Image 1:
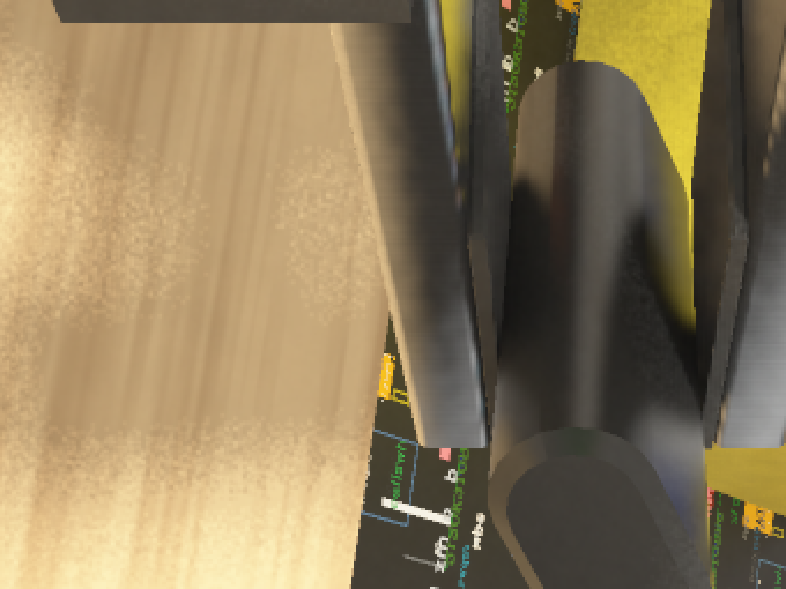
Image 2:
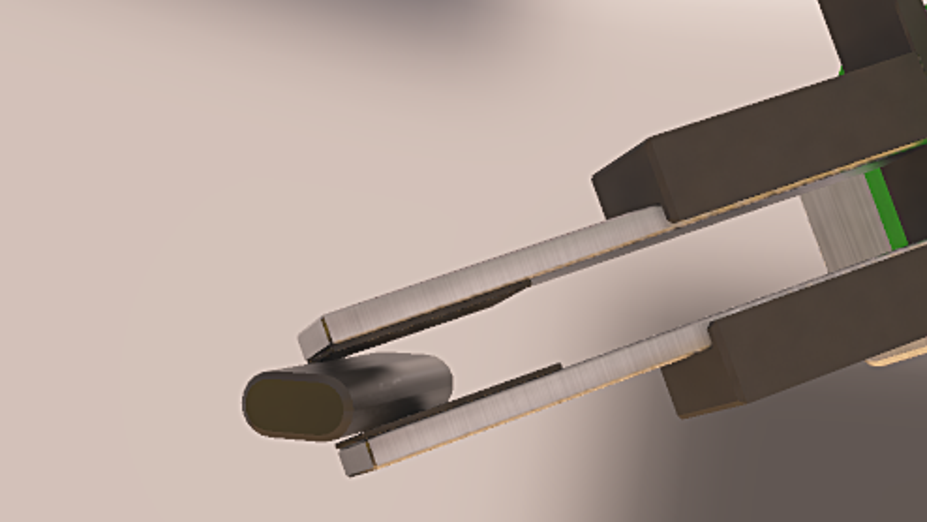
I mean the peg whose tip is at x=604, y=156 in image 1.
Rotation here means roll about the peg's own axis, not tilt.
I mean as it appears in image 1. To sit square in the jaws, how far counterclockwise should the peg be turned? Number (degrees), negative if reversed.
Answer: -23
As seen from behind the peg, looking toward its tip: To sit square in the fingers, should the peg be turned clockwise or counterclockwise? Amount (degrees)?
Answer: Clockwise, 23°
